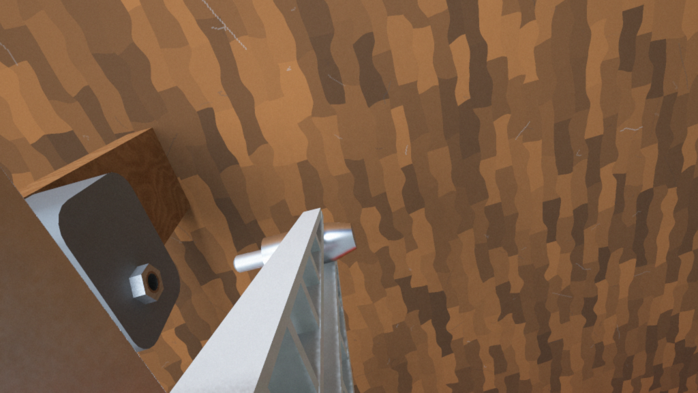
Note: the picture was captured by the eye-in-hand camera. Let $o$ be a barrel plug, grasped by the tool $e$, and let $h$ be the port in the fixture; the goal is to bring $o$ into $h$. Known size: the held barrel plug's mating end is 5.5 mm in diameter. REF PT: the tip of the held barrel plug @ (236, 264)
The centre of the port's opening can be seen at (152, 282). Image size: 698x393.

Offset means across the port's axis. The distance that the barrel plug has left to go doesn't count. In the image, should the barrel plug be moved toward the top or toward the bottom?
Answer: Top
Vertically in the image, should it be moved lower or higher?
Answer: Higher
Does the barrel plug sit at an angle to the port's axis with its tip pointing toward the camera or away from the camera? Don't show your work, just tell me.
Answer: Away
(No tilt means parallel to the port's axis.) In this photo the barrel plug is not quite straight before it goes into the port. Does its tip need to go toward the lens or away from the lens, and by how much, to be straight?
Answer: Toward the lens, 6°
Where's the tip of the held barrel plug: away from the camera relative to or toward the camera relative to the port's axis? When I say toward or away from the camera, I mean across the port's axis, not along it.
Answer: Toward
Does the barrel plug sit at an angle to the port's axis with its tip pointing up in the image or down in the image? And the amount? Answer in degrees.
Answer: Up, 3°
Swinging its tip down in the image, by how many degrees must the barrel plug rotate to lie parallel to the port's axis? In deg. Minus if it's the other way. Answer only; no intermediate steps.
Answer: 3
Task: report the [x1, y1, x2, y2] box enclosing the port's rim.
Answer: [147, 273, 158, 290]
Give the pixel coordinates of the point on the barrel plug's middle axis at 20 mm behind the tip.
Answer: (296, 250)
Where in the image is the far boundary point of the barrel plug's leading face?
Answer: (238, 263)
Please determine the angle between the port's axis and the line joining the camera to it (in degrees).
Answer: 61°
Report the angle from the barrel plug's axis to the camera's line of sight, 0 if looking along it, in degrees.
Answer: 66°
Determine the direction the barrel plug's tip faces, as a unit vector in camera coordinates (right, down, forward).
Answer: [-0.97, 0.24, 0.07]
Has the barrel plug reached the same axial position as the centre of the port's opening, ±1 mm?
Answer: No
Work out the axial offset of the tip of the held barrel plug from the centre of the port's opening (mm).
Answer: 29.3 mm
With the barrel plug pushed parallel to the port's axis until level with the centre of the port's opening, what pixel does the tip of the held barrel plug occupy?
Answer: (146, 291)
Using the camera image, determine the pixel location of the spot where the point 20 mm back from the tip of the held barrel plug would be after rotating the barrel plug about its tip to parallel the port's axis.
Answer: (296, 246)
